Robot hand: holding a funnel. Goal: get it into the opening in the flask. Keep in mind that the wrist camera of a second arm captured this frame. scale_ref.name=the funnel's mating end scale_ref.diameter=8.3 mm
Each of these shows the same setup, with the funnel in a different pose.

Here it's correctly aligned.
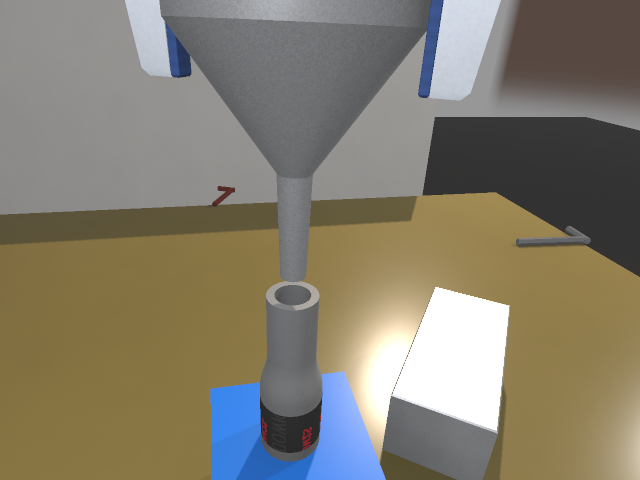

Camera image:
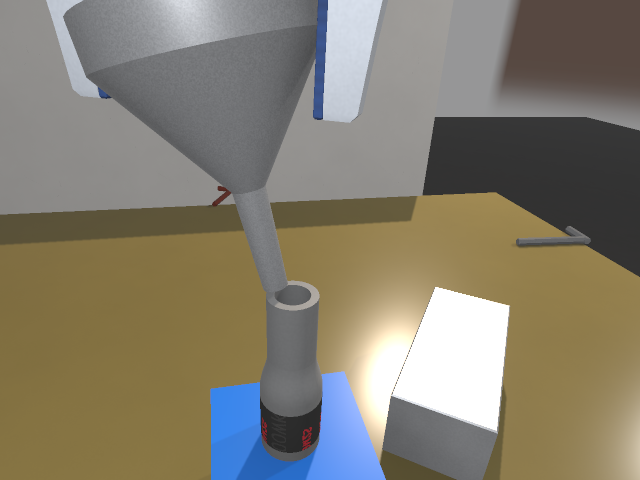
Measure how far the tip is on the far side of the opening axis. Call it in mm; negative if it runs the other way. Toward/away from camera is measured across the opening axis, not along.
2.2
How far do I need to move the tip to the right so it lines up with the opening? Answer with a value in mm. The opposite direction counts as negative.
4.5
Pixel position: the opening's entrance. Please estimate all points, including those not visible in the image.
x=292, y=294
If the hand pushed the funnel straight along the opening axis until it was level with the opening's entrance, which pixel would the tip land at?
x=275, y=290
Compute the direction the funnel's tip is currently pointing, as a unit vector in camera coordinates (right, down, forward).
[0.20, 0.90, 0.39]
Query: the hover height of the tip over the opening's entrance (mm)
1.3 mm

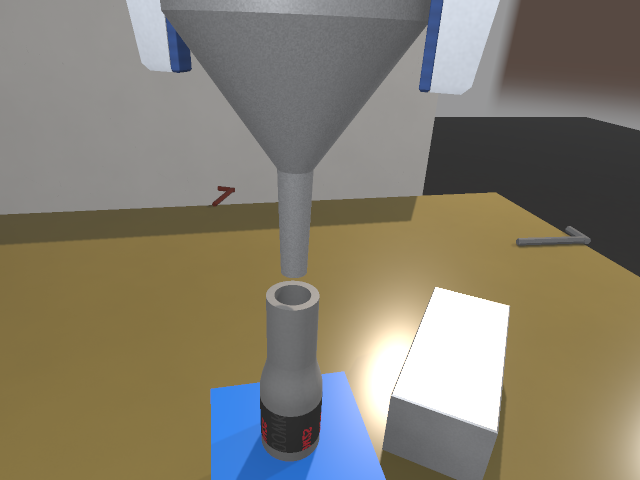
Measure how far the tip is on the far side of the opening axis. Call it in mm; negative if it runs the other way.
0.3
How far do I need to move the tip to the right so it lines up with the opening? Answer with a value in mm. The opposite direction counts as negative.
-0.2
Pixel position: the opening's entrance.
x=292, y=294
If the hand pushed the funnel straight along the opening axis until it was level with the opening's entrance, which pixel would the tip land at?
x=293, y=294
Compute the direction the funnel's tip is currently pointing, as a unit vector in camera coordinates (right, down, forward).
[-0.04, 0.89, 0.46]
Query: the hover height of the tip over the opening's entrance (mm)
6.9 mm

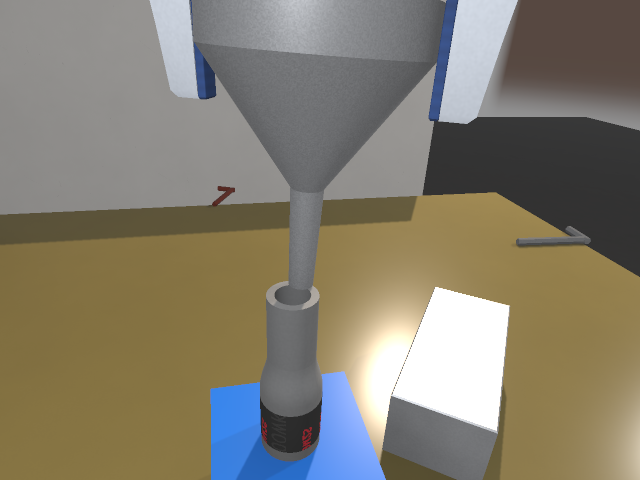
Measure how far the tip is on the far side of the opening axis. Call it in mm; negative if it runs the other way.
4.4
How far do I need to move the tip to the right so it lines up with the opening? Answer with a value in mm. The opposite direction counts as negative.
-2.1
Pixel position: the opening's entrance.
x=292, y=294
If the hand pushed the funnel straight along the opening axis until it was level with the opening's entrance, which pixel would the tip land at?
x=300, y=285
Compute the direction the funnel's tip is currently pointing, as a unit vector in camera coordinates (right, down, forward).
[-0.08, 0.90, 0.44]
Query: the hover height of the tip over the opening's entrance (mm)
0.8 mm

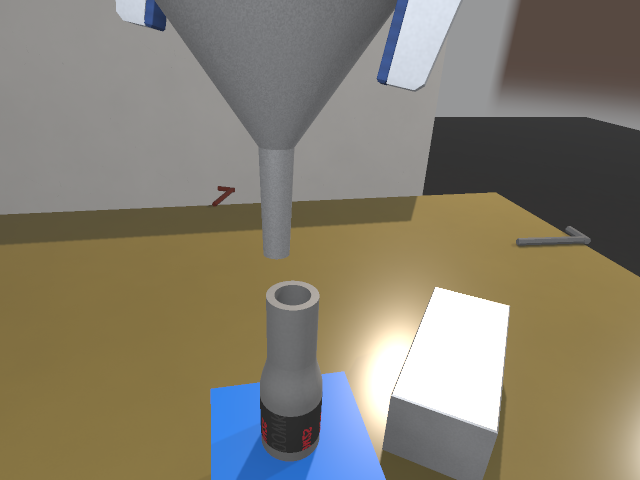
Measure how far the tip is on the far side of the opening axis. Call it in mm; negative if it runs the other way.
2.6
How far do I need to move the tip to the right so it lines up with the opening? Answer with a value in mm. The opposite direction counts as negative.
4.3
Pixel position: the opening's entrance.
x=292, y=294
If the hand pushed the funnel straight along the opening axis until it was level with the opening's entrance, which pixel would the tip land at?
x=276, y=289
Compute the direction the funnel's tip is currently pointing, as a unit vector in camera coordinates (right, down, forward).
[-0.04, 0.92, 0.40]
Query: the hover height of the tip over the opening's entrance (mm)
10.7 mm

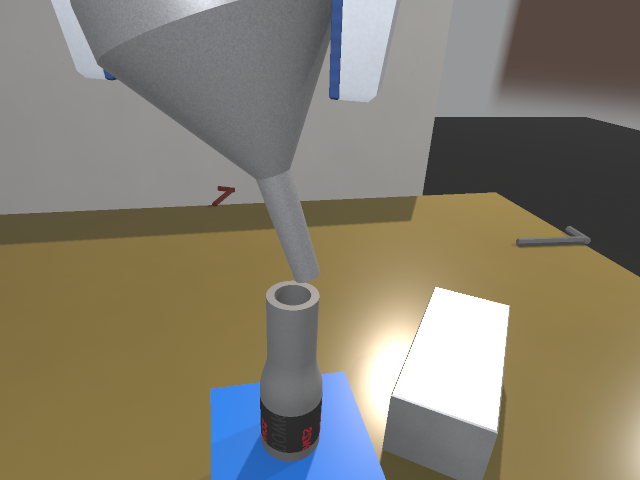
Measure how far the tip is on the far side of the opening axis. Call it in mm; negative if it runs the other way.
-2.4
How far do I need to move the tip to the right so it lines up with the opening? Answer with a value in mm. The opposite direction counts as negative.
-3.7
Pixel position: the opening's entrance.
x=292, y=294
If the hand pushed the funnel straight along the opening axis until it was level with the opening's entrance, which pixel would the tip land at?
x=306, y=300
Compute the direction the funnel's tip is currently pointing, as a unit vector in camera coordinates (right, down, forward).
[0.28, 0.89, 0.37]
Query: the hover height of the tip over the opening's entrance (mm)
7.2 mm

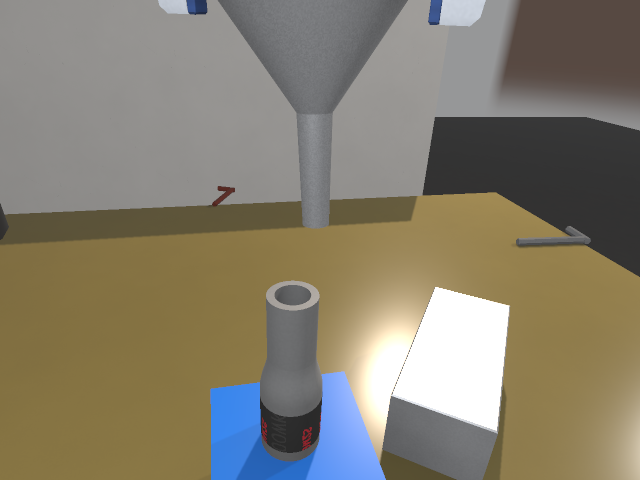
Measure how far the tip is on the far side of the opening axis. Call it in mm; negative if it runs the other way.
5.0
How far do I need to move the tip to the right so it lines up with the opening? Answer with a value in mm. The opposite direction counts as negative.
-5.4
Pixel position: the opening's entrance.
x=292, y=294
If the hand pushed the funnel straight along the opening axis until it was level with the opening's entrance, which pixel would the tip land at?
x=313, y=285
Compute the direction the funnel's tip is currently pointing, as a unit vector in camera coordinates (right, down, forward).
[0.01, 0.92, 0.40]
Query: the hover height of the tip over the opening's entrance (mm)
18.3 mm

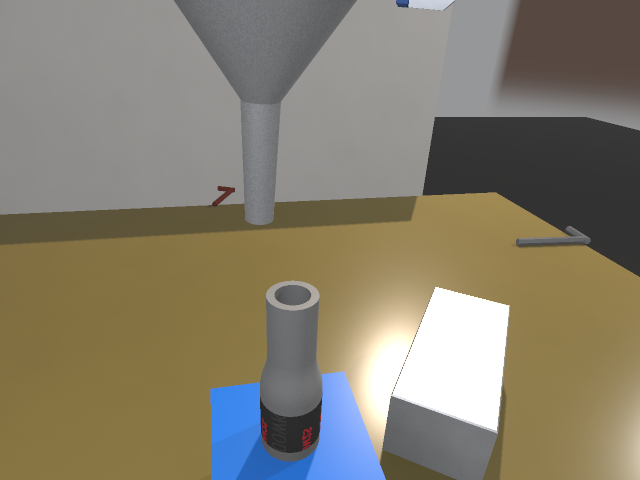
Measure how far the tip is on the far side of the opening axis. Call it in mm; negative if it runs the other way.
-0.2
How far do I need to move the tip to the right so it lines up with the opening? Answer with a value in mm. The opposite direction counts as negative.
8.2
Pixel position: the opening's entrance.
x=292, y=294
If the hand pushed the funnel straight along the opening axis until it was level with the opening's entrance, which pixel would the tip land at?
x=261, y=295
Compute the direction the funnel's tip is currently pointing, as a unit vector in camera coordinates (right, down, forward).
[-0.08, 0.86, 0.50]
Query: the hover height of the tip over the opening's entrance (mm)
21.8 mm
